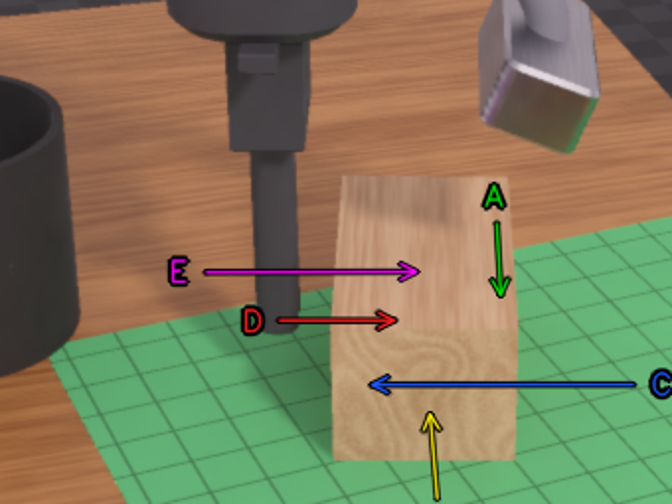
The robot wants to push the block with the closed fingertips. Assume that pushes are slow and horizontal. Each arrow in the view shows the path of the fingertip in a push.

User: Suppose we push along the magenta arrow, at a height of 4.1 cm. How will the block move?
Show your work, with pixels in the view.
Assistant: The push goes from (205, 272) to (416, 271).
In the view, it goes mostly right.
The center of mass is at (424, 312). Projected to the push's height, it's at (424, 269).
The push's line passes through the center of mass.
Pushing right, through the center of mass, slides it with almost no turn.
Answer: It slides along with almost no turn.
